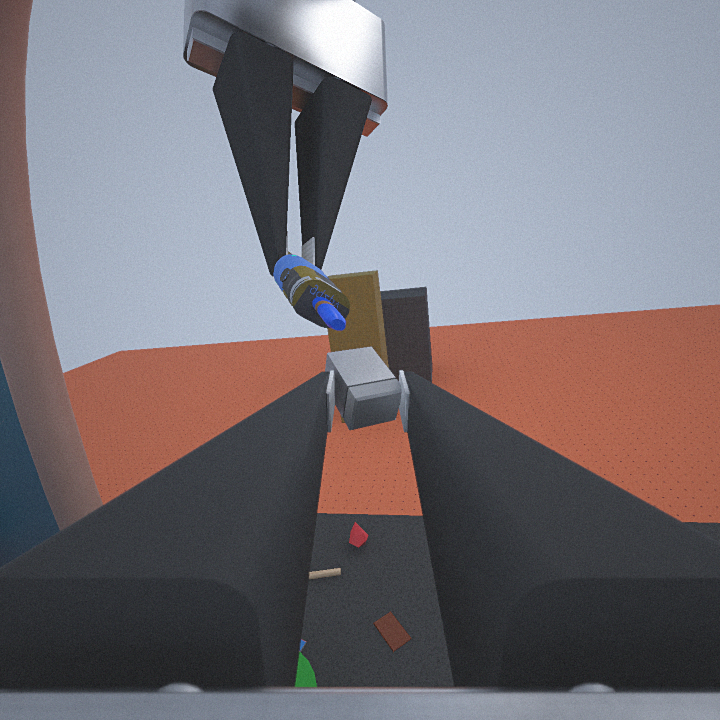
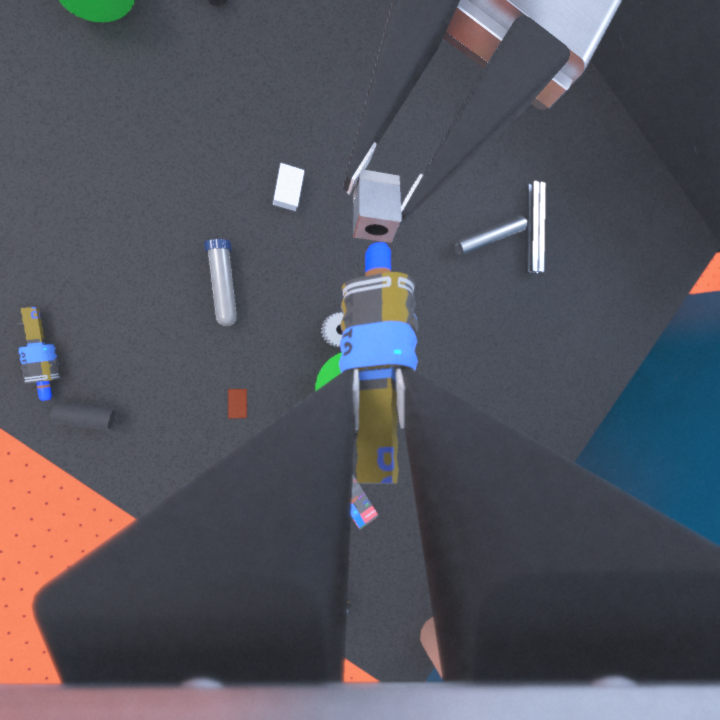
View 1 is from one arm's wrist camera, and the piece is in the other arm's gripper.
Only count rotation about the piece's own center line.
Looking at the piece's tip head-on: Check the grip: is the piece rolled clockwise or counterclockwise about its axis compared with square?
Clockwise

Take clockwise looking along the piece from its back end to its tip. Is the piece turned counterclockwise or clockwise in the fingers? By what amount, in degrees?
Counterclockwise, 20°

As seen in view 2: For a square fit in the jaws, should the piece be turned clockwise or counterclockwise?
Clockwise

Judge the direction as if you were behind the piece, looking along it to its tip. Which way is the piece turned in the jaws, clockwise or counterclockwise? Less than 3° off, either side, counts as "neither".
Counterclockwise
